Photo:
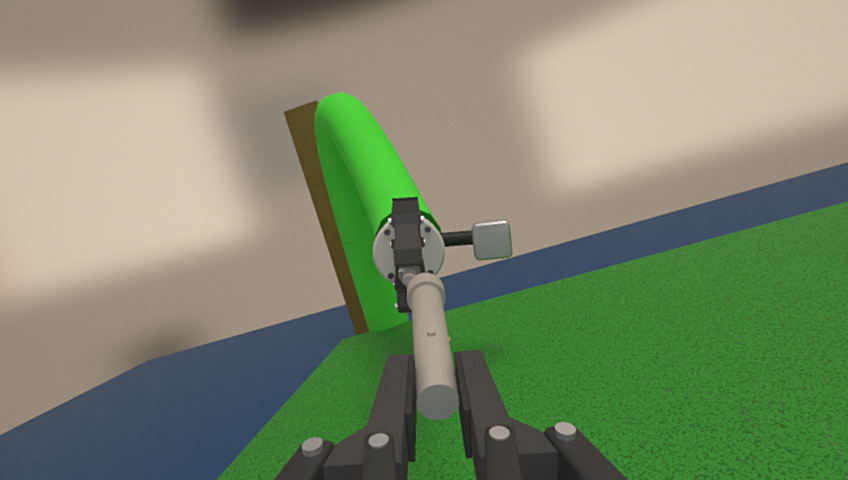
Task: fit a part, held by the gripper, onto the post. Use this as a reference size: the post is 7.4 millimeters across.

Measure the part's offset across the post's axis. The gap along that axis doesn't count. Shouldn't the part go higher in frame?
Yes

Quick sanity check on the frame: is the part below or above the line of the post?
Below

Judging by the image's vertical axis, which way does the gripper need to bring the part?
Up

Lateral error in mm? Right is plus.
8.1 mm

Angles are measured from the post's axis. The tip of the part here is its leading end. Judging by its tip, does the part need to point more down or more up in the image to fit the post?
down

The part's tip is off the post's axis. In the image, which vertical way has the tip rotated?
Up
